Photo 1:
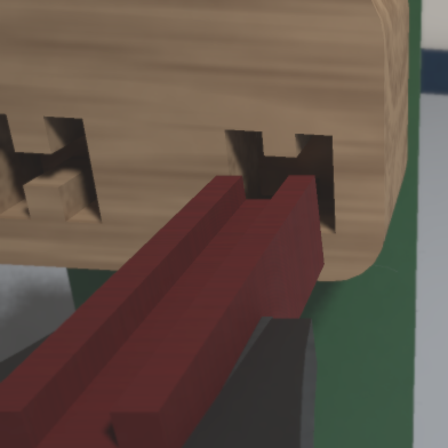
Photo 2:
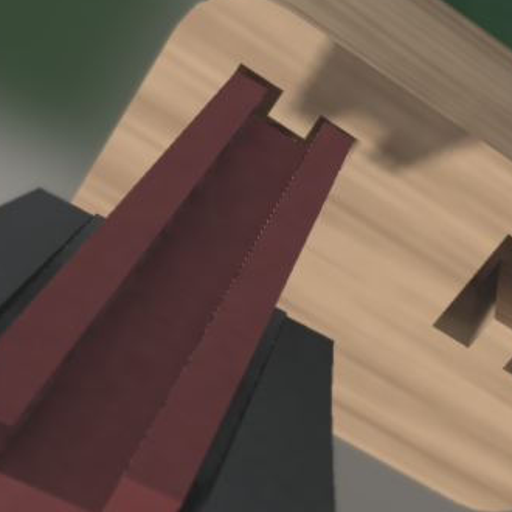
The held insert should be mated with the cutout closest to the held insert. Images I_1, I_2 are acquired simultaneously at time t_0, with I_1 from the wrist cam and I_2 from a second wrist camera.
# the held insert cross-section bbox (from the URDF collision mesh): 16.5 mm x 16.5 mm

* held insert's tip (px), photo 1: x=272, y=221
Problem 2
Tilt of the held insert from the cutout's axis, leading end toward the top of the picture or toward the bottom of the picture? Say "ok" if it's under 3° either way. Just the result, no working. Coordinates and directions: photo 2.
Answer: ok
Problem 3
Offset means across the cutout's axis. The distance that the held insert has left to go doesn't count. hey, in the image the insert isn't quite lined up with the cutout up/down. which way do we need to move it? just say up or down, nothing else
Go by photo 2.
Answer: down
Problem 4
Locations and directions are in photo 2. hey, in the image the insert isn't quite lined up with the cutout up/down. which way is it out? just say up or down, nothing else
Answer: up
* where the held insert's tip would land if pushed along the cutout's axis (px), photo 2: x=282, y=132
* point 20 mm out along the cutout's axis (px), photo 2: x=222, y=221
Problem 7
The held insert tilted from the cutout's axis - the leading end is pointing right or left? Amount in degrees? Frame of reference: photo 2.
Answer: 0°
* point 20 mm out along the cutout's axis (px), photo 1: x=249, y=226
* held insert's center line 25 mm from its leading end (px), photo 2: x=205, y=251
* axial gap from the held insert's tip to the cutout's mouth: 8 mm
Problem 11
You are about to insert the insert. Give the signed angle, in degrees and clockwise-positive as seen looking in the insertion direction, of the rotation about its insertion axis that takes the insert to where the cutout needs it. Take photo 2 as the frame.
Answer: +3°
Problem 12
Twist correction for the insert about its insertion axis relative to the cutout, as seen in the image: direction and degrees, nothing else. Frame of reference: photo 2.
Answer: clockwise 3°
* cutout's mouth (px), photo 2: x=267, y=154
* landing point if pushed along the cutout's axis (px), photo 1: x=283, y=204
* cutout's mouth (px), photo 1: x=281, y=183
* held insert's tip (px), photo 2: x=267, y=155
